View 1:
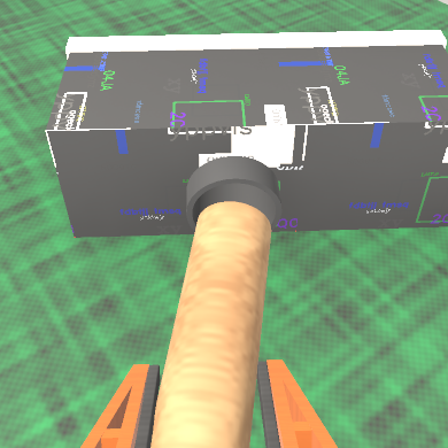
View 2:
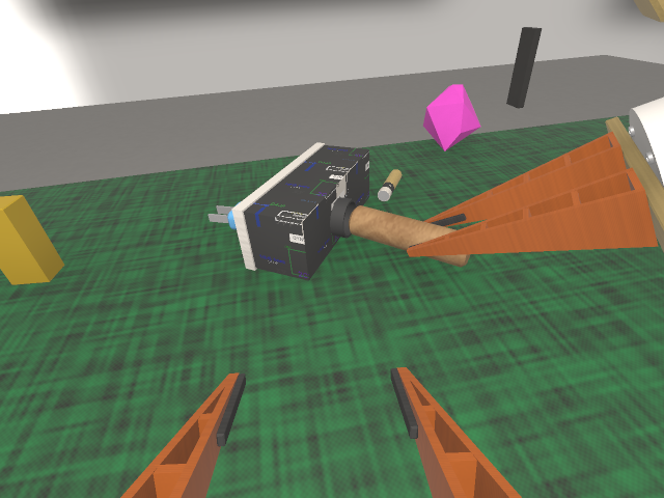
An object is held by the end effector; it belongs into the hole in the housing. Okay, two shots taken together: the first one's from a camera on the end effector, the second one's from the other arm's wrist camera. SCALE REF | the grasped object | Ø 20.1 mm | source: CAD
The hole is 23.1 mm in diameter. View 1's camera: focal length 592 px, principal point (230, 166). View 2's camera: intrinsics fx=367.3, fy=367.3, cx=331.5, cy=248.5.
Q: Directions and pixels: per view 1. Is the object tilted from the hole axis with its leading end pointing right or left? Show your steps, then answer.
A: Leading end at (235, 222)
50 mm back along its center line: (206, 398)
If it were straight, that would be at (245, 398)
The difference has a component of 39.0 px left
At about 4.76 px/mm, that's 39.0 / 4.76 = 8.2 mm
Its back end leans asin(8.2 / 50) = 9° that way, so its leading end points right
Answer: right
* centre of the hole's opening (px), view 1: (234, 213)
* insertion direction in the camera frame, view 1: [-0.04, -0.67, 0.74]
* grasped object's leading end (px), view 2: (354, 219)
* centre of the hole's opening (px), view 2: (350, 218)
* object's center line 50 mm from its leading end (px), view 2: (426, 239)
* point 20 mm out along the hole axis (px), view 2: (378, 223)
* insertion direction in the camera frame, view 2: [-0.92, -0.19, 0.35]
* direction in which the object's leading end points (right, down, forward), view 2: [-0.84, -0.28, 0.46]
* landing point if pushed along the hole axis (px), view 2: (350, 218)
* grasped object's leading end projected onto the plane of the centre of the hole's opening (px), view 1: (234, 213)

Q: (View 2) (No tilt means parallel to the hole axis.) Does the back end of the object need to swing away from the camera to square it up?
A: Yes
